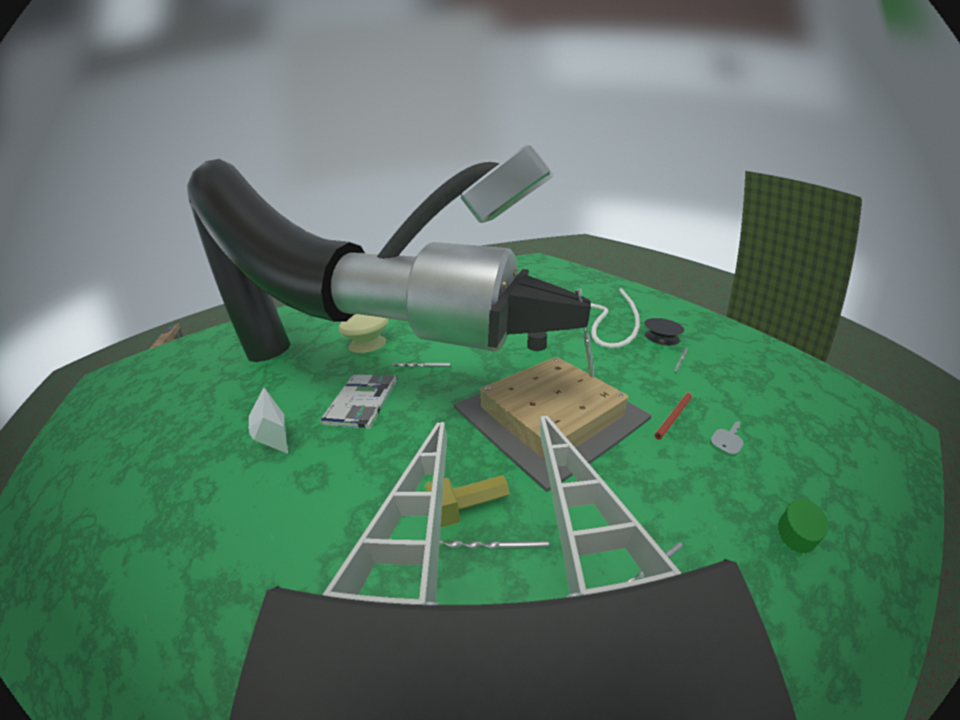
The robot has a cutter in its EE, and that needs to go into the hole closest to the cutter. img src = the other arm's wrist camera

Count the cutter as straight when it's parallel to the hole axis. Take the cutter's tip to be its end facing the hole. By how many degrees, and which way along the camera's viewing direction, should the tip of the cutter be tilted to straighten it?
3° away from the camera

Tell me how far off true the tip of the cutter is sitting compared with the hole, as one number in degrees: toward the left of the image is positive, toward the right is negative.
-14°

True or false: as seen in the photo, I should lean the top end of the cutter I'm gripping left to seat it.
False

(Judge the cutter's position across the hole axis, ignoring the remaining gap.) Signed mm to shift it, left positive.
4.5 mm

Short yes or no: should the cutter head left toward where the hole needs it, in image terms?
Yes
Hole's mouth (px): (582, 407)
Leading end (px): (592, 376)
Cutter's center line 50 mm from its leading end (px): (582, 311)
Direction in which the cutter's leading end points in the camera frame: [0.25, 0.90, 0.35]
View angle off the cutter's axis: 63°
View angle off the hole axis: 54°
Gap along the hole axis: 29.8 mm
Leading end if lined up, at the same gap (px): (586, 375)
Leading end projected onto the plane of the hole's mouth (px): (588, 408)
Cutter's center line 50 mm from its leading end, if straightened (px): (599, 312)
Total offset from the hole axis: 4.5 mm
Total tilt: 14°
